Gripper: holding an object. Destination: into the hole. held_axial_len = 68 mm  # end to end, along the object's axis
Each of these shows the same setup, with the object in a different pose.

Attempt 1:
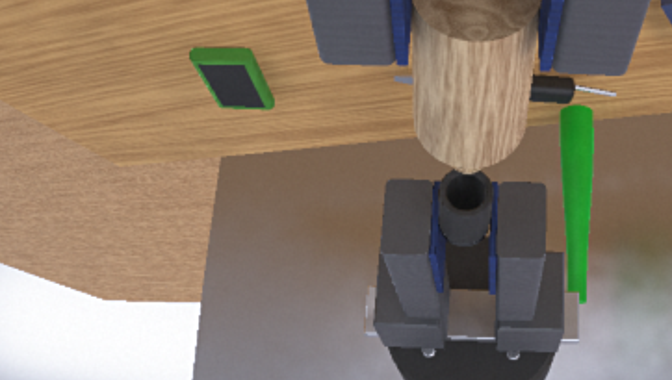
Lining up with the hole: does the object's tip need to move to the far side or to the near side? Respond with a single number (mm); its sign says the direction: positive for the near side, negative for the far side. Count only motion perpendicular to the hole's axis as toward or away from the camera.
0.0

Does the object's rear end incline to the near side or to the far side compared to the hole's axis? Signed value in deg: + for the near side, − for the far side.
+0.3

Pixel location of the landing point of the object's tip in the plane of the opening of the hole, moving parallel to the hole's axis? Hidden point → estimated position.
(465, 191)

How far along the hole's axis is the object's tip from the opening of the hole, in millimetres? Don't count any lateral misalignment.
21.8 mm

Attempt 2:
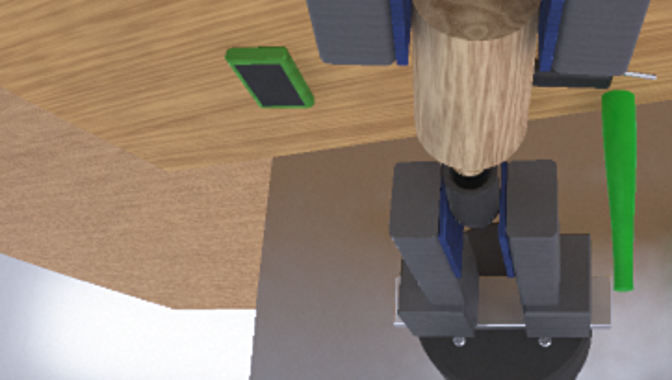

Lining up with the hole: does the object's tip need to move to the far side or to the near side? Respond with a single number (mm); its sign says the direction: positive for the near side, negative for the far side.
-4.0

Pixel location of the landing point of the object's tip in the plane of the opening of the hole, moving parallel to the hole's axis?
(472, 183)

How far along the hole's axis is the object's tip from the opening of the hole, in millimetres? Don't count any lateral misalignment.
15.5 mm

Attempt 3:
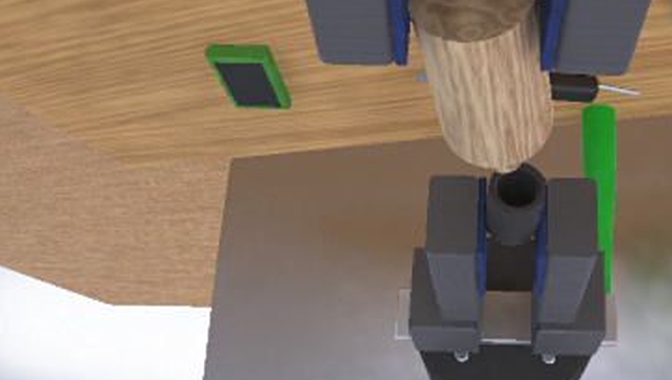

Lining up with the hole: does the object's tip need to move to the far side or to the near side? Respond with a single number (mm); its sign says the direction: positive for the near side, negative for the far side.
+2.3

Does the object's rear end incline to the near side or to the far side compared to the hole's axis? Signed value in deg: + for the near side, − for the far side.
+1.9

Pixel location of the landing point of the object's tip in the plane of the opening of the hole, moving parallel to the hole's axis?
(501, 176)

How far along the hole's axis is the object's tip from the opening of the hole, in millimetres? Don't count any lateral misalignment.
12.3 mm

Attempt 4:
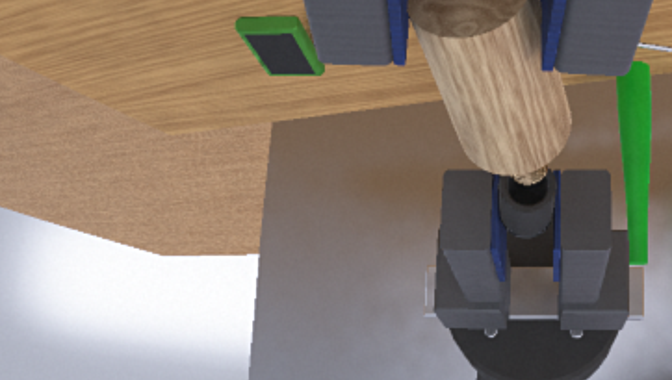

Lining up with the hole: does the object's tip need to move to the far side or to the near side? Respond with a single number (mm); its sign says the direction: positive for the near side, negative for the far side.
0.0

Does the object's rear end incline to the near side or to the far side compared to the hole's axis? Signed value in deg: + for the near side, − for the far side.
-6.4

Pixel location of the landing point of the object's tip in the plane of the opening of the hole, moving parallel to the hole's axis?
(527, 184)

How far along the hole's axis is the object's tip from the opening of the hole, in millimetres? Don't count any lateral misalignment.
12.9 mm

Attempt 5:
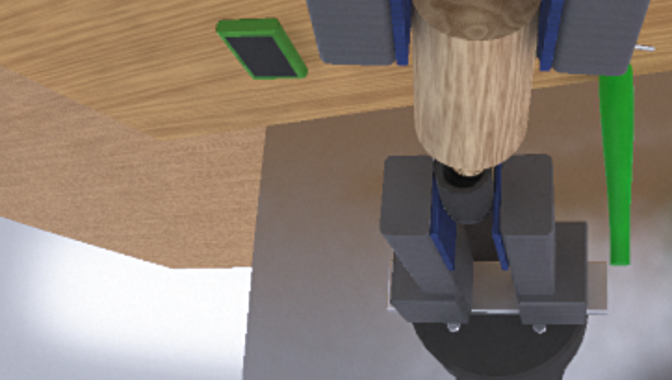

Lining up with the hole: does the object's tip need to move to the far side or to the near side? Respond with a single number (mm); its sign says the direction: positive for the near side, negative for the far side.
-1.3

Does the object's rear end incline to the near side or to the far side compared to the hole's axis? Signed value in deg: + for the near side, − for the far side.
-2.6

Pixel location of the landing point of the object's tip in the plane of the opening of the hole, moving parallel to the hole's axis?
(471, 171)

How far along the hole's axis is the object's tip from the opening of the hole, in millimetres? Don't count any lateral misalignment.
8.7 mm

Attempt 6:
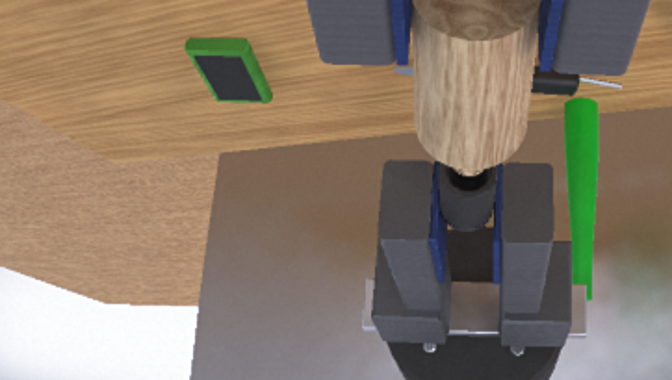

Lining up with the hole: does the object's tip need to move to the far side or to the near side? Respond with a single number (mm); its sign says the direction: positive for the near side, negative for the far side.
0.0

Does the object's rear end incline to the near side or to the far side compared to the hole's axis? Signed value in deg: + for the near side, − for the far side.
0.0

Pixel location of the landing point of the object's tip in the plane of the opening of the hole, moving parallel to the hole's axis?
(468, 170)

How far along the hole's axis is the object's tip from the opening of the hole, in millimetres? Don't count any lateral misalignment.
7.2 mm

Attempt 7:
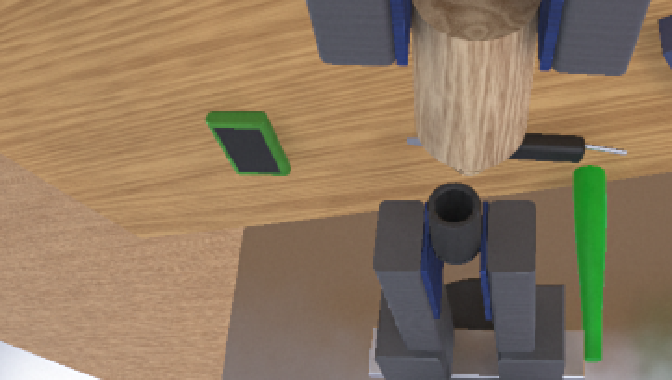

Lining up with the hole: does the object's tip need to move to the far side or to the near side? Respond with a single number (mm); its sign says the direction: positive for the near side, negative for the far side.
-2.5

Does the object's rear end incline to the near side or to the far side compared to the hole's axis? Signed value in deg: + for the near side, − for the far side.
+6.3

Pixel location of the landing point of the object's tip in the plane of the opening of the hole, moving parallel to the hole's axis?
(470, 211)

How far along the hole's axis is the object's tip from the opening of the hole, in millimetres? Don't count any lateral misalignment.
27.6 mm

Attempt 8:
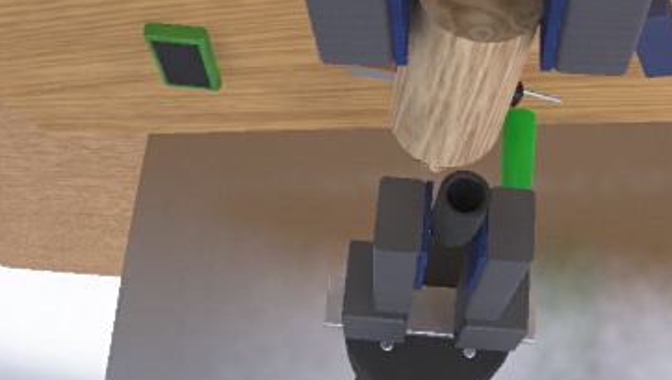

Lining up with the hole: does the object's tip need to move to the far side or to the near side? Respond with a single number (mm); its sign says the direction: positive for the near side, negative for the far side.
-4.5

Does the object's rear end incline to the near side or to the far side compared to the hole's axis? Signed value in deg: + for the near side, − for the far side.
0.0

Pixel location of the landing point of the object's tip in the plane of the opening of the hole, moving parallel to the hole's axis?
(422, 195)

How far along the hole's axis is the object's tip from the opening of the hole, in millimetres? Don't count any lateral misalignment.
27.2 mm
